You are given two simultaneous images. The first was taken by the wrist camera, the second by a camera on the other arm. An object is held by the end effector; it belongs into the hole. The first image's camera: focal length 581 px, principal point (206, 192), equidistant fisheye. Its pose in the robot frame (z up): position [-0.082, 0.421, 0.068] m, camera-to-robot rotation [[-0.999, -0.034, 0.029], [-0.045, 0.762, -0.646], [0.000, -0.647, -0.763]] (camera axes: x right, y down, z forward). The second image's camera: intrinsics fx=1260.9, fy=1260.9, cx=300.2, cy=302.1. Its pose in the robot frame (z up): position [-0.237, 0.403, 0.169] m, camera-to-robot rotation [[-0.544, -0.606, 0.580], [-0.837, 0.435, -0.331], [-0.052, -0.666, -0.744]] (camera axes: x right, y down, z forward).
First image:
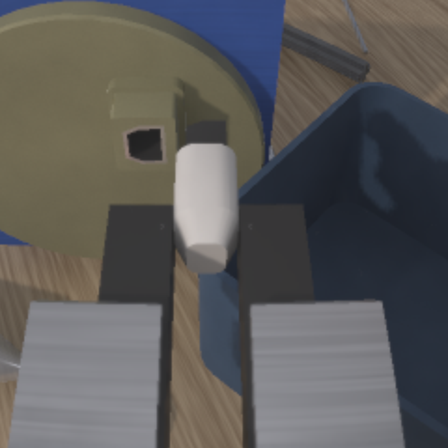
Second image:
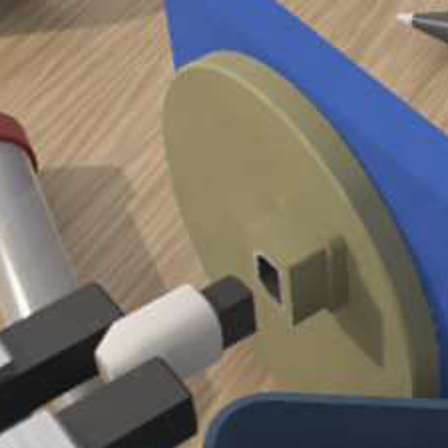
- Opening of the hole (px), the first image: (144, 145)
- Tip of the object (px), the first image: (206, 139)
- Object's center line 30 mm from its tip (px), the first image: (206, 245)
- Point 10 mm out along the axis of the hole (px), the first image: (142, 172)
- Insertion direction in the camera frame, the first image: [0.00, -0.76, 0.65]
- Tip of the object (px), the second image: (244, 299)
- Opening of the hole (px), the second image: (269, 277)
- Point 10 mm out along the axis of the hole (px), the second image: (233, 297)
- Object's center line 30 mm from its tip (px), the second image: (120, 368)
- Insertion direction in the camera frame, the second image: [0.81, -0.46, 0.36]
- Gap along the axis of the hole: 16 mm
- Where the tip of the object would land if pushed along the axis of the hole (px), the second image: (307, 264)
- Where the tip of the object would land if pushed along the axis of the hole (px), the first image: (205, 93)
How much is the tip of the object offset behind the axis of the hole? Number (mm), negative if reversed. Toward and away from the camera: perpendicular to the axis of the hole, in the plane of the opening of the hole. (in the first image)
-20
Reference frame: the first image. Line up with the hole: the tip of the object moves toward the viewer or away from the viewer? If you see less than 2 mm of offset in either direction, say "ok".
Away
